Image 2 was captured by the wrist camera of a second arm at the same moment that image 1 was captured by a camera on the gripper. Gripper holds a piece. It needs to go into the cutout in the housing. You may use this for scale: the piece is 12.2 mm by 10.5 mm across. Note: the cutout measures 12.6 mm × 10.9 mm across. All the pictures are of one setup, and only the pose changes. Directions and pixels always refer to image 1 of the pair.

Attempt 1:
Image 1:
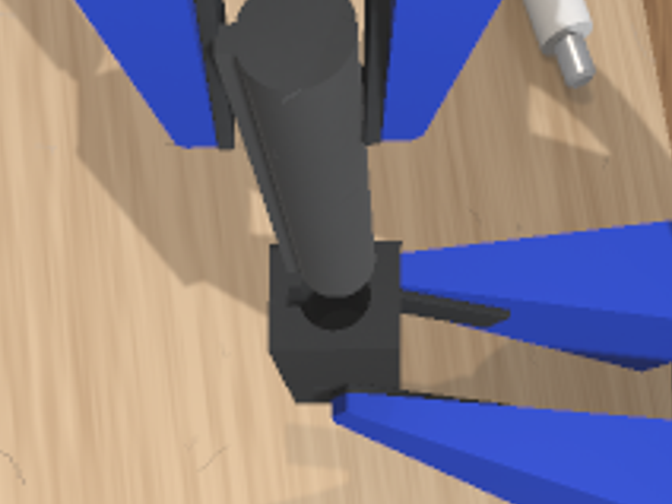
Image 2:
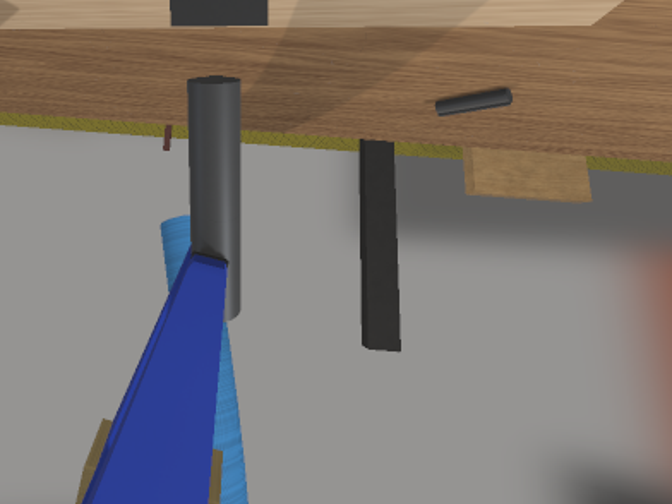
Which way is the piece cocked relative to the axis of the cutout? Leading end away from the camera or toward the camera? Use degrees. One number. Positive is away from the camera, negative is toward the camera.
0
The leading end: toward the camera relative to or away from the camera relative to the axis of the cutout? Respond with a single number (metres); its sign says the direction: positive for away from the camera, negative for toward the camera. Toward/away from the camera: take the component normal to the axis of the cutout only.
0.001
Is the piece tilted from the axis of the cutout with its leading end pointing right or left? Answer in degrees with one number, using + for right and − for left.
0
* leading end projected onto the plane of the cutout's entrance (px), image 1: (342, 287)

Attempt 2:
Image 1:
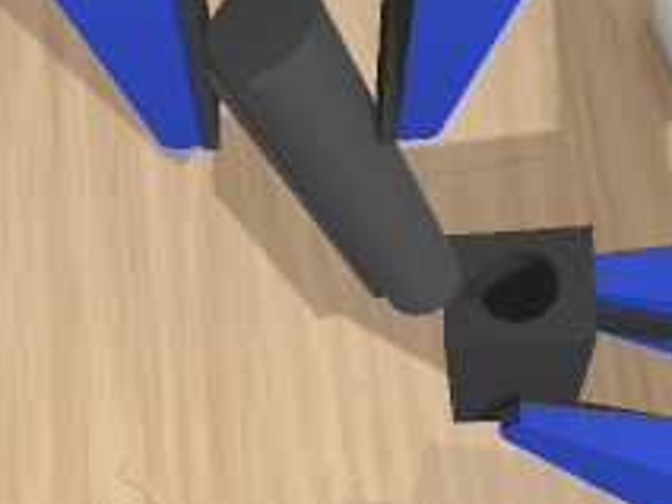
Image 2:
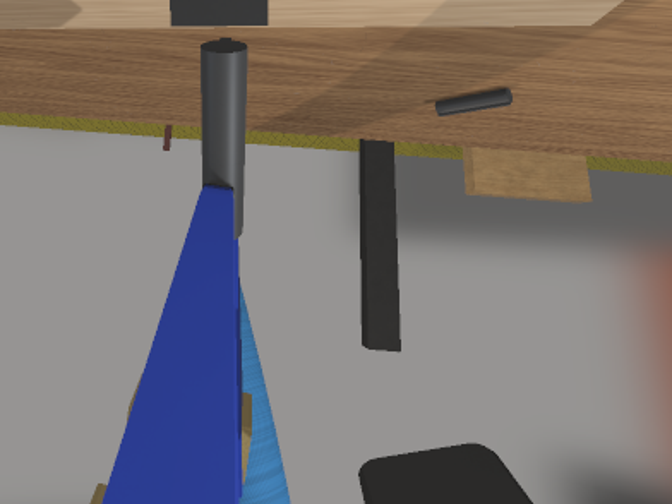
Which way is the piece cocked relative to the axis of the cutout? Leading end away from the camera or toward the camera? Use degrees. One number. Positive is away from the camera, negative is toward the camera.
-1
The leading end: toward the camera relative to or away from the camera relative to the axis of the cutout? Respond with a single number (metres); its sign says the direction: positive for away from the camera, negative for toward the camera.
0.000
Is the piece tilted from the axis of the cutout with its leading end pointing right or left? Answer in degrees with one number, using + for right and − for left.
12
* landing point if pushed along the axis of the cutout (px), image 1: (424, 295)

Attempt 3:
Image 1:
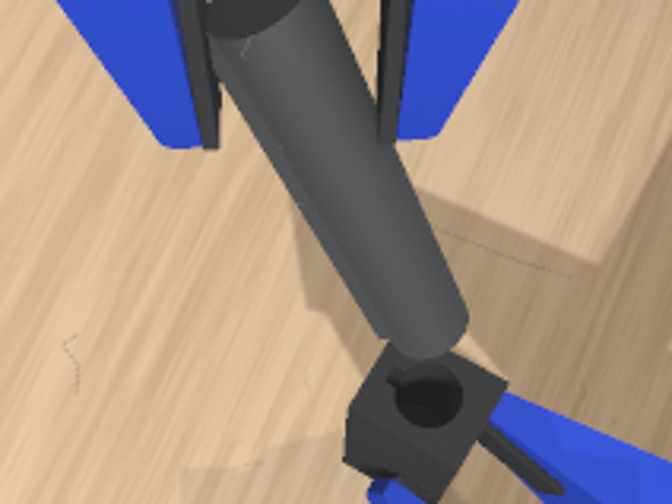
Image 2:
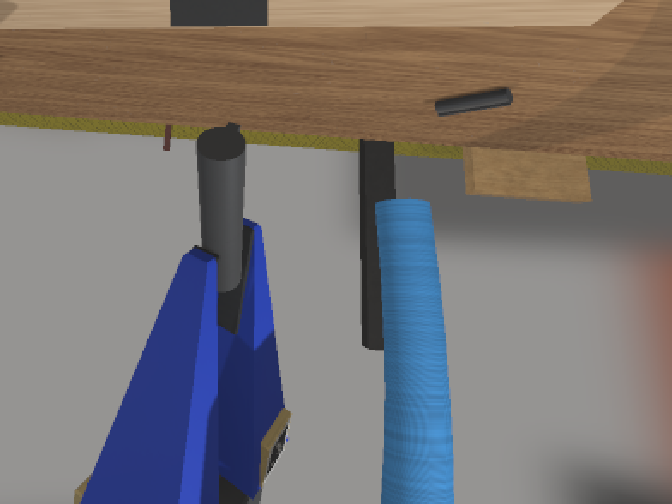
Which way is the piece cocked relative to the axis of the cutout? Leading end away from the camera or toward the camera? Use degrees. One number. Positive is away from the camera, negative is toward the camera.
-7
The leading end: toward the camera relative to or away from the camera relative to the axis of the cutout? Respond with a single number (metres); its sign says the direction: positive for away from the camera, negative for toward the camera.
0.001
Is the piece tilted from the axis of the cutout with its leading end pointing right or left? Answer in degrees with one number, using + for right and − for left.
27
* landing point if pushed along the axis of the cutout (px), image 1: (411, 386)

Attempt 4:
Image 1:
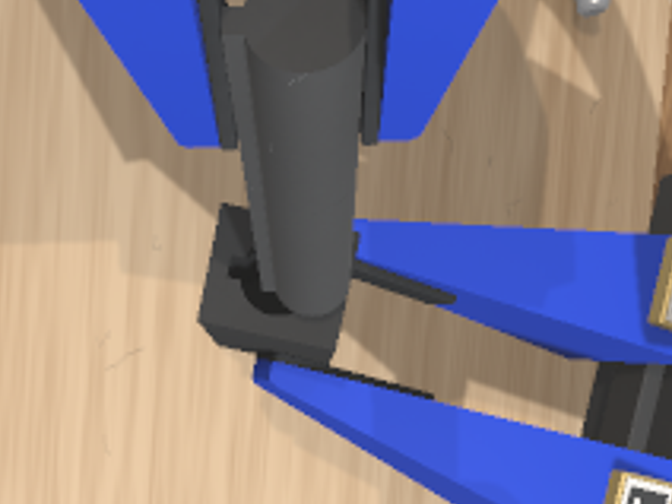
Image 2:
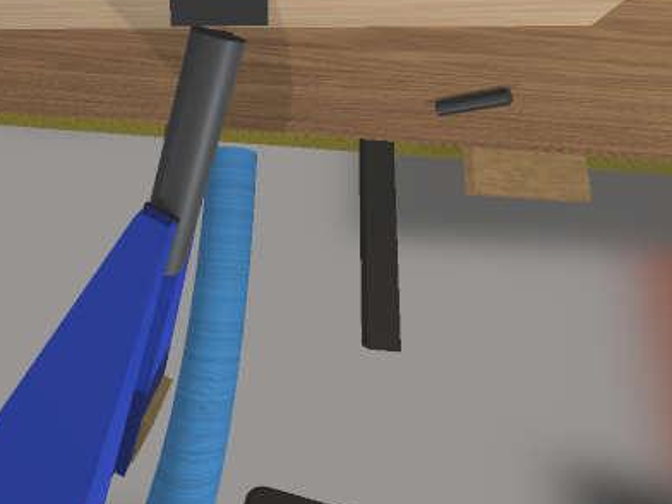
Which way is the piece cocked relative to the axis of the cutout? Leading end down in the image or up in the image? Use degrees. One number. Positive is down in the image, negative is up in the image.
16
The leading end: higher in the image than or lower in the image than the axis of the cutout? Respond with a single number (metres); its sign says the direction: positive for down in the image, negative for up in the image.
0.001
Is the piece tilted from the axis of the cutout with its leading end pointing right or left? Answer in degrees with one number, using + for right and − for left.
2
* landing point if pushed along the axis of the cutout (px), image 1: (312, 282)

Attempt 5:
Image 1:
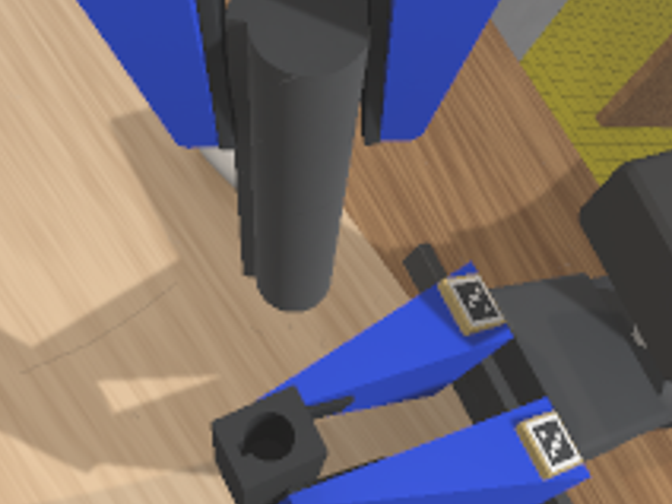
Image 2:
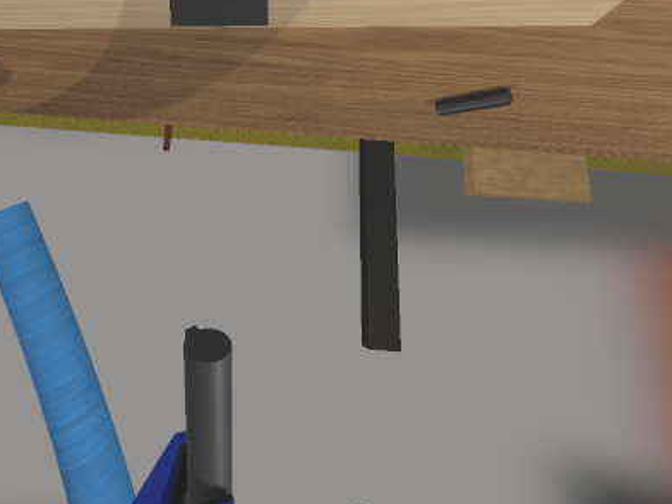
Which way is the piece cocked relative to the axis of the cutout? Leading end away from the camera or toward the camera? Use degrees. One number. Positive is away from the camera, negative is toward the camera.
1
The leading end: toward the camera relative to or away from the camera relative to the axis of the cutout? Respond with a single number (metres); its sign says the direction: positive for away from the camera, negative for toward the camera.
0.004
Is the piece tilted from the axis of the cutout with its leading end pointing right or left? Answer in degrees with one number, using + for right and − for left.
2
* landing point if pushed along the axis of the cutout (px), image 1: (273, 418)

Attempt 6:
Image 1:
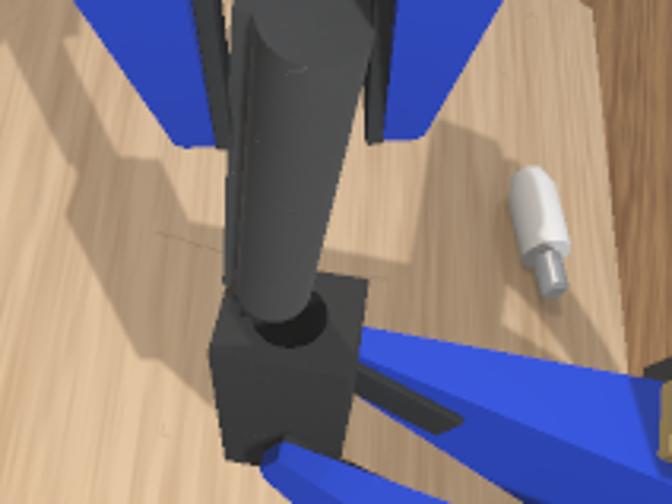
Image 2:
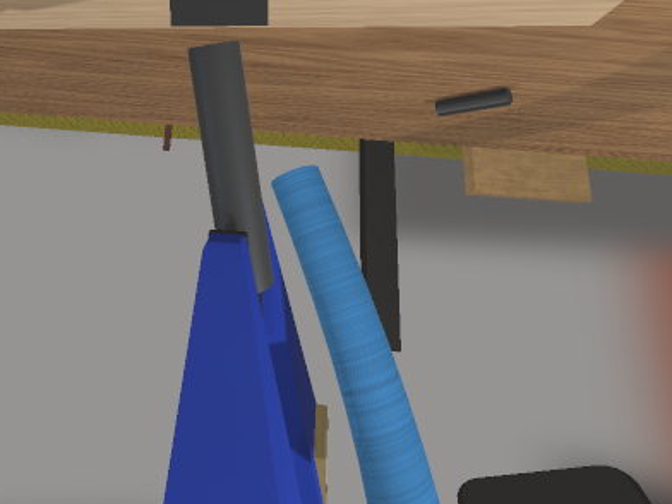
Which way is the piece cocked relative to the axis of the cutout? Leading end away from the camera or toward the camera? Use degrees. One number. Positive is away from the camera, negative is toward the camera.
9
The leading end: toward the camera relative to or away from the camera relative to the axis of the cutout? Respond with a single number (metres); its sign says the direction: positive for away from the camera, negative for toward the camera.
0.002
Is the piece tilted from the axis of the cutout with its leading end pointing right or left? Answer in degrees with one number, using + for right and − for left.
-5
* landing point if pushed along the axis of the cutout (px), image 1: (274, 303)
